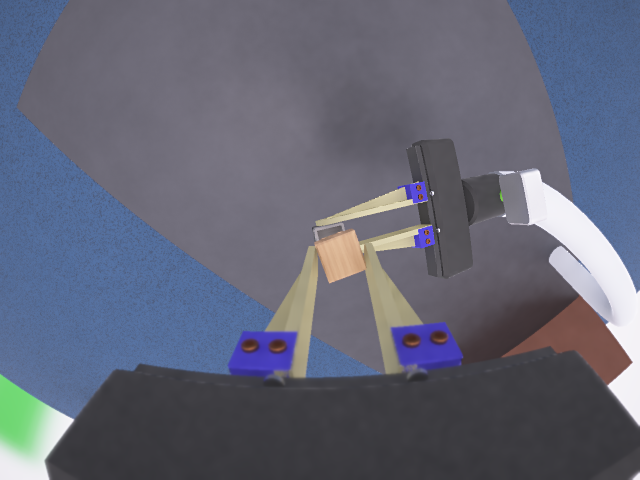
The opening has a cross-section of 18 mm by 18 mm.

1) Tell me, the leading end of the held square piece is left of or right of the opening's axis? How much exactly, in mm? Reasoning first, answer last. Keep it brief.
Tip at (335, 245), opening at (331, 240)
Gap along the axis ≈ 15.5 mm
Pushed straight in, it lands at (332, 243)
Its miss has a component of 0.4 px right
Scale that way ≈ 1.38 px/mm
Offset = 0.4 / 1.38 = 0.3 mm
So: right, 0.3 mm

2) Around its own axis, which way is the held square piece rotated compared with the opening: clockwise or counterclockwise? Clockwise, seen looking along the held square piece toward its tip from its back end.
counterclockwise

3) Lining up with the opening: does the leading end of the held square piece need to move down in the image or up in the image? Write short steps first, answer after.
Tip at (335, 245), opening at (331, 240)
Gap along the axis ≈ 15.5 mm
Pushed straight in, it lands at (332, 243)
Its miss has a component of 2.9 px down in the image
Scale that way ≈ 1.39 px/mm
Offset = 2.9 / 1.39 = 2.1 mm
So: up

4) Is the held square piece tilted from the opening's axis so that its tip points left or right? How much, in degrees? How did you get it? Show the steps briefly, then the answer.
Tip at (335, 245)
30 mm back along its center line: (339, 253)
If it were straight, that would be at (344, 252)
The difference has a component of 4.2 px left
At about 1.74 px/mm, that's 4.2 / 1.74 = 2.4 mm
Its back end leans asin(2.4 / 30) = 5° that way, so its tip points right
So: right, 5°

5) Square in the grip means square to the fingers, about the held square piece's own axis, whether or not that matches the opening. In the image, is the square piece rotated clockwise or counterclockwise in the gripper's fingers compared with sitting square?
counterclockwise

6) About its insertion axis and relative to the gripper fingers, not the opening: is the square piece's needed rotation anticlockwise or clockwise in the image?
clockwise

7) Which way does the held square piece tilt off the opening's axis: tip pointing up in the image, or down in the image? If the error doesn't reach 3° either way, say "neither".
neither

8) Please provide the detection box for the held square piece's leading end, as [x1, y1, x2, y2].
[321, 231, 349, 259]

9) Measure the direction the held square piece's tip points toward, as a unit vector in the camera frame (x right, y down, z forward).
[-0.03, -0.12, 0.99]

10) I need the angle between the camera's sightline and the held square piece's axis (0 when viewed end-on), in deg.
9°
